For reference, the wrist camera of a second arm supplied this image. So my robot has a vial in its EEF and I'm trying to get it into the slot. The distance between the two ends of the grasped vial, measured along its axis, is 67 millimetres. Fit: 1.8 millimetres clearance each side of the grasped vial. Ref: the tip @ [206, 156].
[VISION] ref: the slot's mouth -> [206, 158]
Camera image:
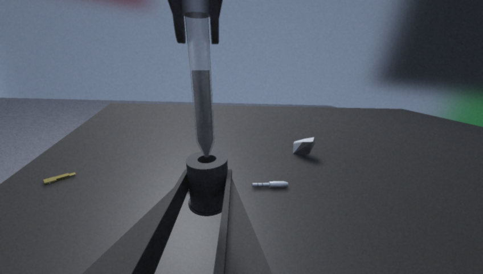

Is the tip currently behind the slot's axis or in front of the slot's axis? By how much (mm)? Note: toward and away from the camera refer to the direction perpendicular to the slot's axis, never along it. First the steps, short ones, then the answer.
Tip at [206, 156], slot at [206, 158]
Gap along the axis ≈ 16.1 mm
Pushed straight in, it lands at [208, 186]
Its miss has a component of 27.0 px toward the viewer
Scale that way ≈ 0.91 px/mm
Offset = 27.0 / 0.91 = 29.7 mm
=> in front, 29.7 mm
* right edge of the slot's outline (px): [216, 158]
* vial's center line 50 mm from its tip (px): [197, 32]
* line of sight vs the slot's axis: 63°
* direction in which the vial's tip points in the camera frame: [0.00, 0.94, 0.35]
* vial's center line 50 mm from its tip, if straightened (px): [198, 32]
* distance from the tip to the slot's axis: 29.7 mm
